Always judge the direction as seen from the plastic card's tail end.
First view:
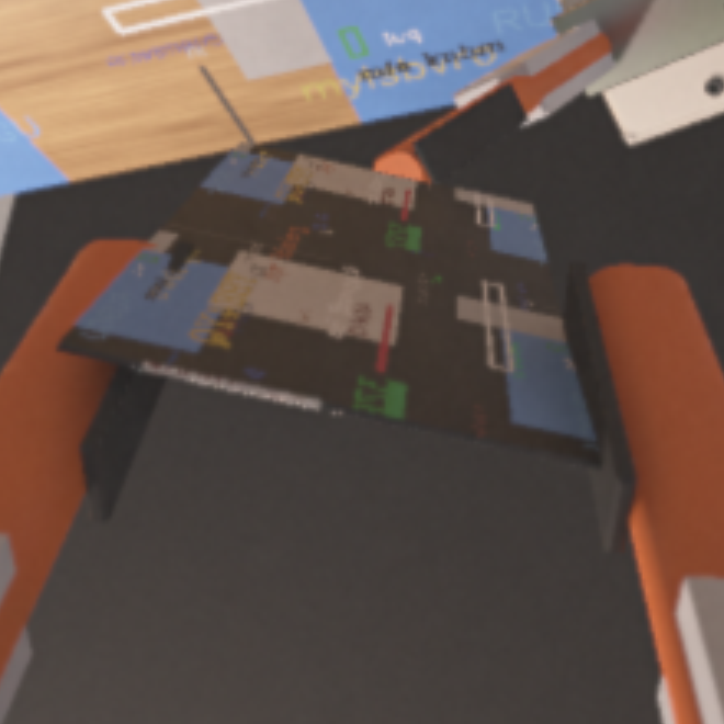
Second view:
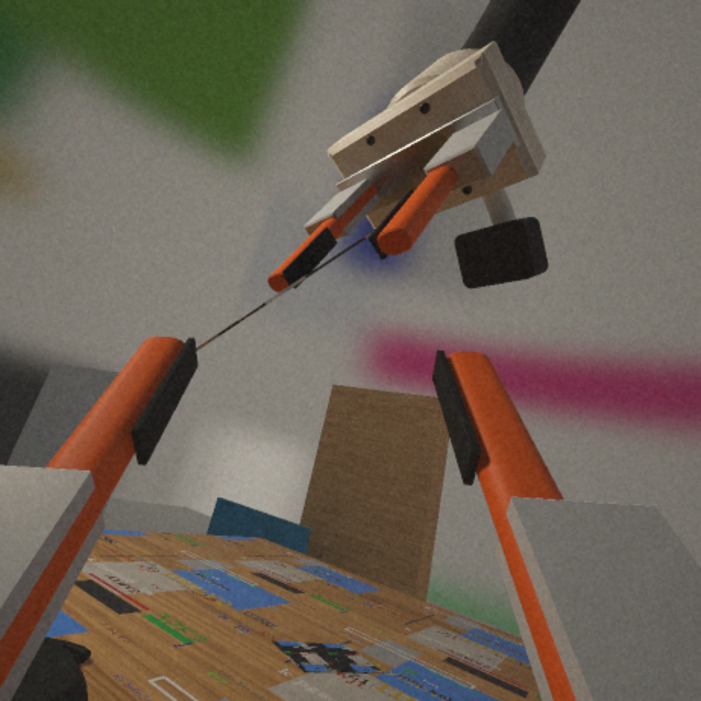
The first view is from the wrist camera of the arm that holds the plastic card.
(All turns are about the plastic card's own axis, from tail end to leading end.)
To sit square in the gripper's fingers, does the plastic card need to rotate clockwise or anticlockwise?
Anticlockwise
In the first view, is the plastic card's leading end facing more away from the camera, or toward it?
Away
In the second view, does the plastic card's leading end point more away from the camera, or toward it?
Toward
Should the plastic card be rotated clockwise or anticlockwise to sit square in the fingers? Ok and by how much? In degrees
10° anticlockwise
